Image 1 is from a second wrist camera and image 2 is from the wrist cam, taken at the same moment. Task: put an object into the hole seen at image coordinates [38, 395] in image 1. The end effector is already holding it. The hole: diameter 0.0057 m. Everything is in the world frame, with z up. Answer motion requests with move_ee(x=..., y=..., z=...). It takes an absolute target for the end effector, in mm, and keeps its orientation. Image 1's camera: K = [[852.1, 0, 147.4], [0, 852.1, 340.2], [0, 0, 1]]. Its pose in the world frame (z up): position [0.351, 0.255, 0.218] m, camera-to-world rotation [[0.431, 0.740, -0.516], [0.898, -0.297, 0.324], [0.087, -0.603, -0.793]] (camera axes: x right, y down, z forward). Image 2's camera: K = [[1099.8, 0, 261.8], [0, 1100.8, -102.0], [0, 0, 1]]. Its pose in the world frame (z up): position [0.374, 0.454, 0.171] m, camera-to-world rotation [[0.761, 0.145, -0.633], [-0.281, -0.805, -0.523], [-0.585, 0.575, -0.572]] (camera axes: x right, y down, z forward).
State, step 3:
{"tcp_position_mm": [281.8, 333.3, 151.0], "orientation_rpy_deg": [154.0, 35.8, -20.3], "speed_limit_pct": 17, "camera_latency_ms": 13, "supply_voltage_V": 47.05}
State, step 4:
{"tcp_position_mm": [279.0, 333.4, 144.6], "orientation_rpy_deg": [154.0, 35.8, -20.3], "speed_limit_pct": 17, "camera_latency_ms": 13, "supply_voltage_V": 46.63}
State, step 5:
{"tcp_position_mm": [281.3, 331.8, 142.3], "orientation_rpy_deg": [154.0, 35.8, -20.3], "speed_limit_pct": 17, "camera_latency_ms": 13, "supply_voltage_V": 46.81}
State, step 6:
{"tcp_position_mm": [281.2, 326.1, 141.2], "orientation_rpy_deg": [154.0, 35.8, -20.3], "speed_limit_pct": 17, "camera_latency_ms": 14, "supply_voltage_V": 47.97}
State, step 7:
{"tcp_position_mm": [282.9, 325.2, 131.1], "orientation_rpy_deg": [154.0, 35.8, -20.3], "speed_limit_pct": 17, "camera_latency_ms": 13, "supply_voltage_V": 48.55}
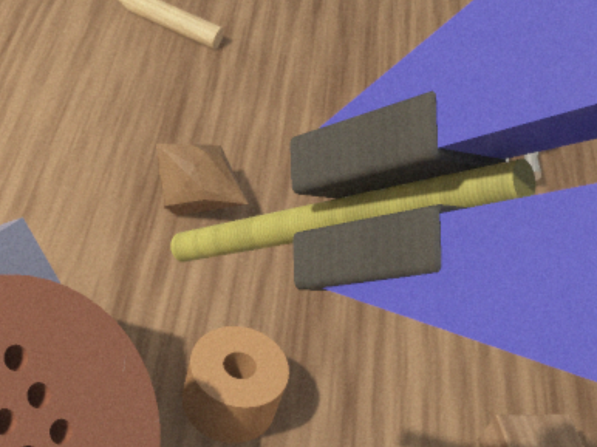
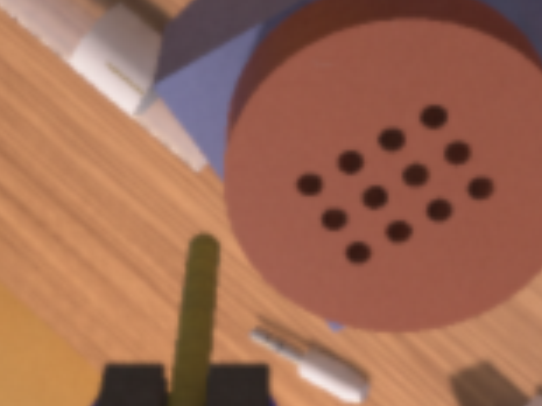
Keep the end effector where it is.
move_ee(x=282.9, y=325.2, z=131.1)
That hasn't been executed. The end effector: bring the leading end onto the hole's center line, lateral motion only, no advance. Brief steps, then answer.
Now at [282.9, 325.2, 131.1]
Move by [20.4, -16.1, -12.7]
x: 282.9 + 20.4 = 303.3
y: 325.2 - 16.1 = 309.1
z: 131.1 - 12.7 = 118.4
Final answer: move_ee(x=303.3, y=309.1, z=118.4)
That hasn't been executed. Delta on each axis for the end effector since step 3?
[1.1, -8.1, -19.9]
